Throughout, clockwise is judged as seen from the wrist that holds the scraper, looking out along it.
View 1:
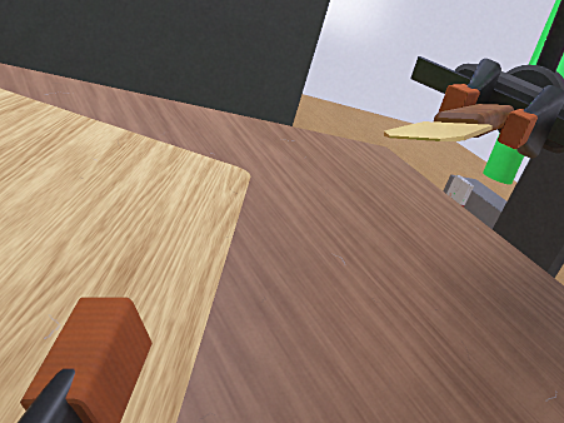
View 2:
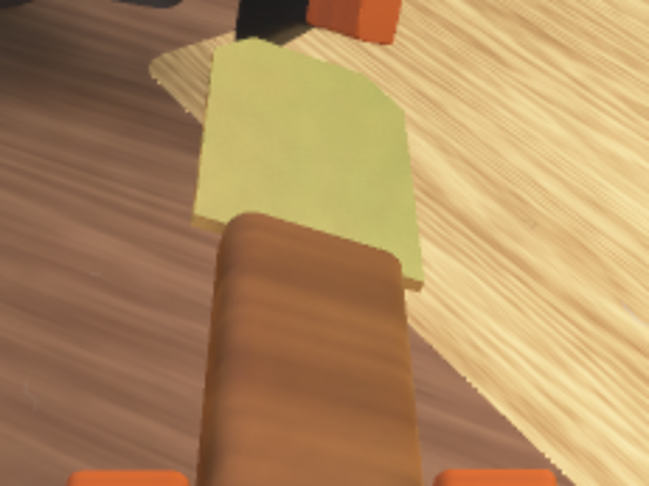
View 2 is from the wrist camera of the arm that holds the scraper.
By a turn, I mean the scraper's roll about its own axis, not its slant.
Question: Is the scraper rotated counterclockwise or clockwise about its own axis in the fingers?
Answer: clockwise
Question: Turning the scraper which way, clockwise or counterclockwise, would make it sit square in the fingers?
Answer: counterclockwise
